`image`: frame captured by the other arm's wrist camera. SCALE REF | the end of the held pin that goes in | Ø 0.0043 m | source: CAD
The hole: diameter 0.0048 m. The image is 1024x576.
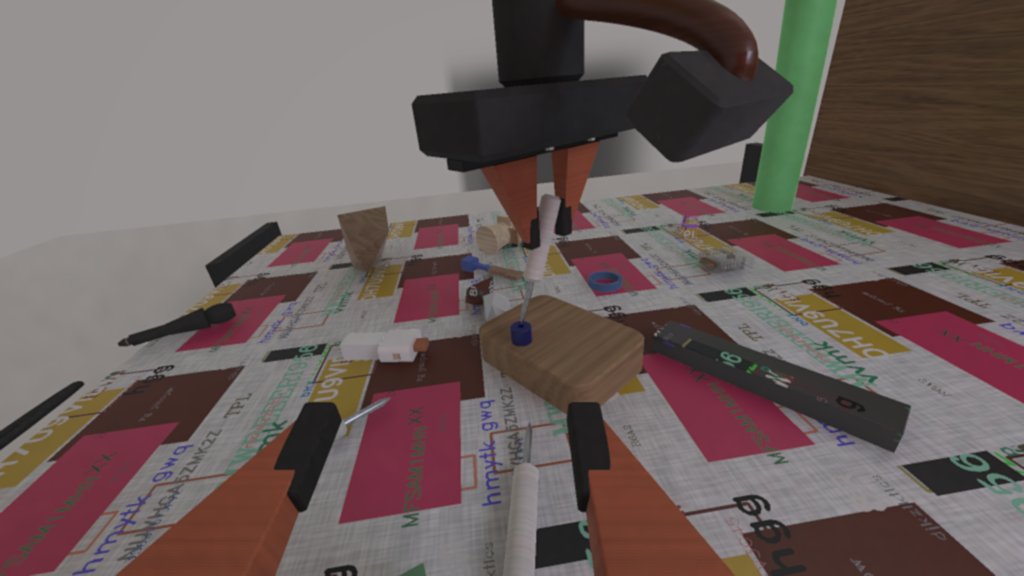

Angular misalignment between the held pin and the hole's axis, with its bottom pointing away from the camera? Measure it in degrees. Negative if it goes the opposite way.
-13

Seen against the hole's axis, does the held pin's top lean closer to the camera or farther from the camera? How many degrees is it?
13° farther

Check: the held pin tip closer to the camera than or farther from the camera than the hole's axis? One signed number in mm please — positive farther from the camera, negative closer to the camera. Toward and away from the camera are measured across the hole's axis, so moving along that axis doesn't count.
2.4

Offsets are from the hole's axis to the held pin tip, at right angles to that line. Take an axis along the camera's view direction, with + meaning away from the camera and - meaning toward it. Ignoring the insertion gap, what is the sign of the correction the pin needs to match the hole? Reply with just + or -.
-
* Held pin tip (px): (521, 323)
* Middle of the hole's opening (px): (520, 326)
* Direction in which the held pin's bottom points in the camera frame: [-0.21, 0.95, 0.23]

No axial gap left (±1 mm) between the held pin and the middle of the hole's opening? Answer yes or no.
Yes
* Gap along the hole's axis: 0.3 mm
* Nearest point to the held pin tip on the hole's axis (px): (520, 325)
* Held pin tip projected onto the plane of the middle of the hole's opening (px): (521, 324)
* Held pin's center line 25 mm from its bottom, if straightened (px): (518, 291)
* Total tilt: 21°
